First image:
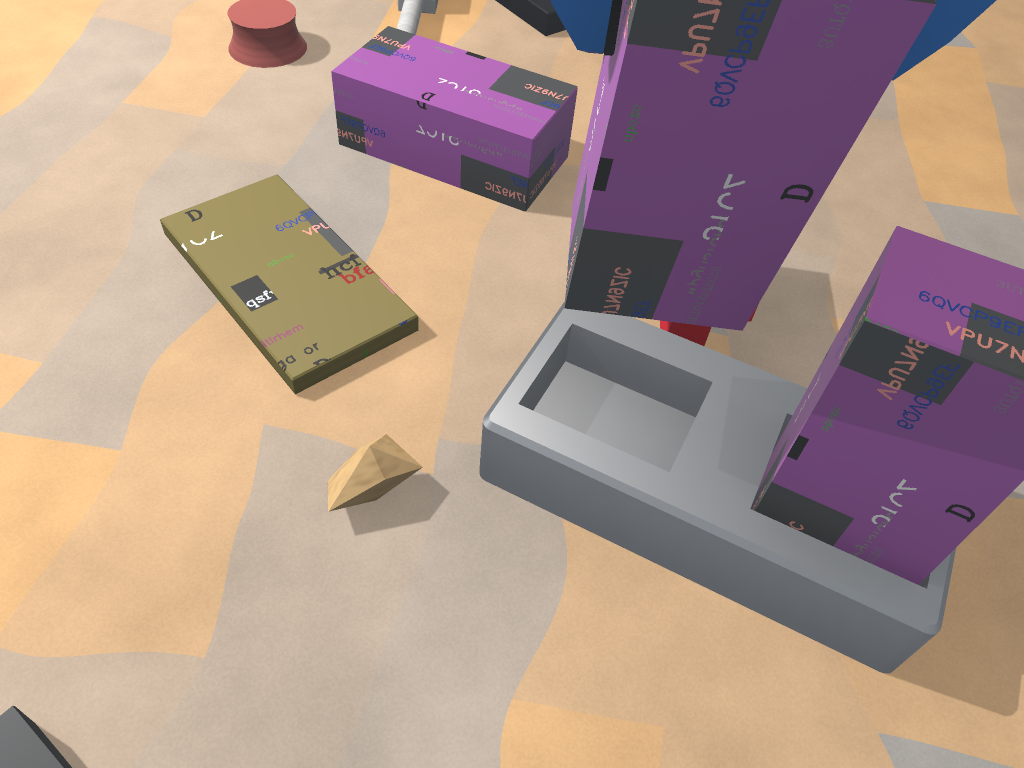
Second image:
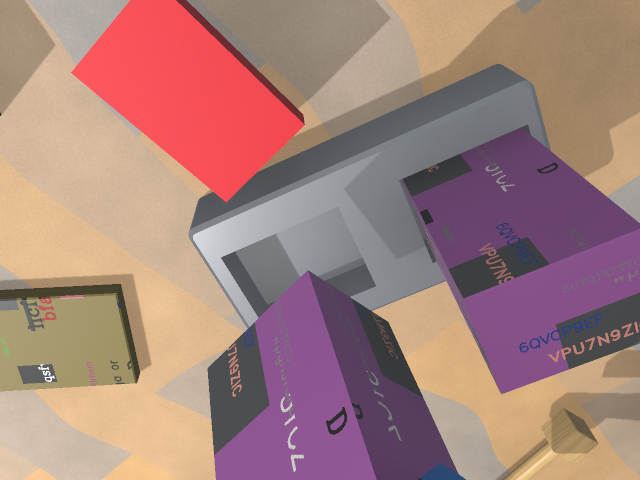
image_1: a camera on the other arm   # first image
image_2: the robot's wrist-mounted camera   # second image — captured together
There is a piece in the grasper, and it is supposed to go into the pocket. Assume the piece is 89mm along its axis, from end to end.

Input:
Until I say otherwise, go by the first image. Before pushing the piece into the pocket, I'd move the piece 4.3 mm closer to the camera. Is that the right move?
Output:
Not yet. Tilt the piece's back end 3.4° left and 9.8° farther from the camera, pivoting on its leading end. Turn it 22.7° clockwise, as seen from its back end. Then make that move, and slide it straight in.

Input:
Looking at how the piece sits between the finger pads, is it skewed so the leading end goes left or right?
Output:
Left

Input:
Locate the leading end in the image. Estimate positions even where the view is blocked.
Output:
[653, 264]

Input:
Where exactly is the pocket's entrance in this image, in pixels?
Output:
[617, 392]

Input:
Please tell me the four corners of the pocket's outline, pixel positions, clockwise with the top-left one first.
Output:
[572, 323], [712, 382], [669, 472], [518, 403]

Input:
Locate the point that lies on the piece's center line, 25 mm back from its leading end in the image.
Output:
[679, 196]

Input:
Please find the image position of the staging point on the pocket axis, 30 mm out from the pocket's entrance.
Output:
[636, 320]

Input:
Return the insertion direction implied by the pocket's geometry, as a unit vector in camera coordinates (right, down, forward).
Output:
[-0.07, 0.63, 0.77]

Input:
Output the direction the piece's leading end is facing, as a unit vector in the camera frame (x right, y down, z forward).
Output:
[-0.08, 0.48, 0.87]

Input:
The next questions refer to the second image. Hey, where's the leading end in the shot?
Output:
[299, 343]

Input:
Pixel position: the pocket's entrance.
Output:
[300, 272]

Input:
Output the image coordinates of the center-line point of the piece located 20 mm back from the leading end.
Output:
[312, 396]

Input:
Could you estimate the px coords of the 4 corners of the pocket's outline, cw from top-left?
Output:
[220, 257], [338, 206], [376, 286], [266, 330]

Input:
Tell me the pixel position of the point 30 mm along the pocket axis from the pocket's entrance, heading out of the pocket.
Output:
[303, 321]

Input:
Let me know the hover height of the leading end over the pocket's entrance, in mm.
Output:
46.1

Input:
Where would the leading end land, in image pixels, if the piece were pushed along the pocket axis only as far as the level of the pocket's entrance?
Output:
[294, 263]

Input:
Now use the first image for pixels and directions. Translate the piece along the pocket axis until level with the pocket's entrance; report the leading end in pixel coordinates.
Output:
[622, 382]

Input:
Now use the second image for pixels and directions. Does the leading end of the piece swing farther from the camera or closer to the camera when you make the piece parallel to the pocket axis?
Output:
Farther

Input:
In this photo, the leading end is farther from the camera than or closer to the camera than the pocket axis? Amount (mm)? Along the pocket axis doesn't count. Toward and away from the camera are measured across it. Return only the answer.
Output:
3.9 mm closer
